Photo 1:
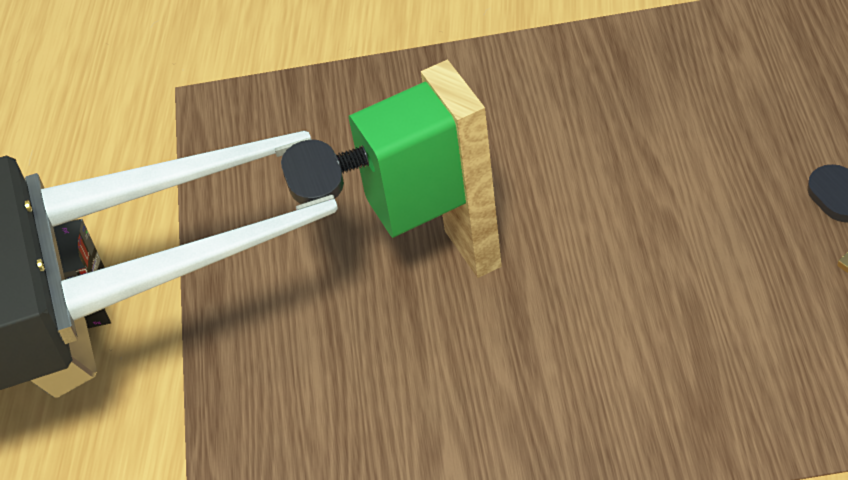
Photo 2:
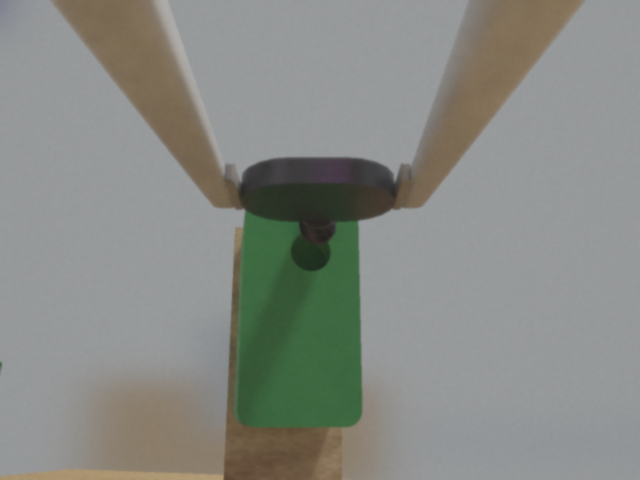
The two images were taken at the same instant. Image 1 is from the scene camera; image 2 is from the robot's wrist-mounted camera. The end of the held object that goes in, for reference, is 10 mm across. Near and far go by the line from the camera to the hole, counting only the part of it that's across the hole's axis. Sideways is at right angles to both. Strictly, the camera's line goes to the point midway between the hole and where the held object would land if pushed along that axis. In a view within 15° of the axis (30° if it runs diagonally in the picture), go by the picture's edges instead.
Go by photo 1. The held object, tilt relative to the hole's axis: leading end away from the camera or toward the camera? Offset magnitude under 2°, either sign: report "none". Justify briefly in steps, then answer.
If it were straight, the held object would be seen about 79° from end-on
It's seen about 84° from end-on
Its rear end leans 84 - 79 = 5° away from the camera, so its leading end points toward the camera
Final answer: toward

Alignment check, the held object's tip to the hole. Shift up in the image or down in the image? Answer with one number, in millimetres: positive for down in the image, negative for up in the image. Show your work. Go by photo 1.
Leading end at (365, 155), hole at (369, 161)
Gap along the axis ≈ 1.5 mm
Pushed straight in, it lands at (368, 154)
Its miss has a component of 6.6 px up in the image
Scale that way ≈ 2.27 px/mm
Offset = 6.6 / 2.27 = 2.9 mm
Final answer: 2.9

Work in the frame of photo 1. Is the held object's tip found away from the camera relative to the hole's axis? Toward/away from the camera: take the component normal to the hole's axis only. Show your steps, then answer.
Photo 1: leading end at (365, 155), hole at (369, 161)
Photo 2: leading end at (317, 227), hole at (310, 251)
Let g be the gap along the axis, d the offset away from photo 1's camera, and s the offset downward in photo 1
s ≈ -2.9 mm
In photo 1 it looks 0.3 mm out along the axis: 0.98 g + 0.2 d = 0.3
In photo 2 it looks 6.5 mm out along the axis: 0.31 g - 0.92 d - 0.23 s = 6.5
Solving: g = 1.5 mm, d = -5.8 mm
Final answer: no

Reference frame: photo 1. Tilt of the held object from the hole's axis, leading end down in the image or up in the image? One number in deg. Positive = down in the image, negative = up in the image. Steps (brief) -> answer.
Leading end at (365, 155)
30 mm back along its center line: (300, 175)
If it were straight, that would be at (304, 183)
The difference has a component of 8.4 px up in the image
At about 2.3 px/mm, that's 8.4 / 2.3 = 3.7 mm
Its rear end leans asin(3.7 / 30) = 7° that way, so its leading end points down in the image
Final answer: 7

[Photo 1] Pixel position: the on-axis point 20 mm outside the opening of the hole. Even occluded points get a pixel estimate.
(328, 179)

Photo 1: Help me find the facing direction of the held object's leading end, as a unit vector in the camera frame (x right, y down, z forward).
[0.94, -0.31, 0.12]

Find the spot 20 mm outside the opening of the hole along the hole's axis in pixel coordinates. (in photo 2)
(323, 228)

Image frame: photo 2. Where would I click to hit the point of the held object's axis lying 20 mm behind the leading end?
(317, 199)

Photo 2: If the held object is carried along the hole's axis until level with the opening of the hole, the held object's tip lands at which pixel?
(317, 228)
